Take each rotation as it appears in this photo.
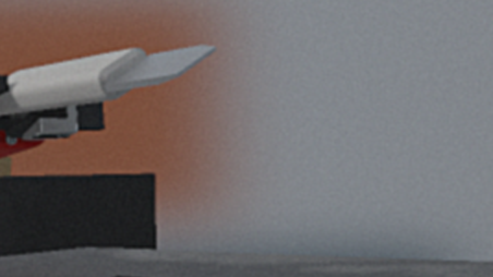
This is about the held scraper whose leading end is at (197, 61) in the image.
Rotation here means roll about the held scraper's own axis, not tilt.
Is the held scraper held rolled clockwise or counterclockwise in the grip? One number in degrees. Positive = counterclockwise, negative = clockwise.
31

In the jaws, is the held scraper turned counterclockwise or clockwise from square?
counterclockwise
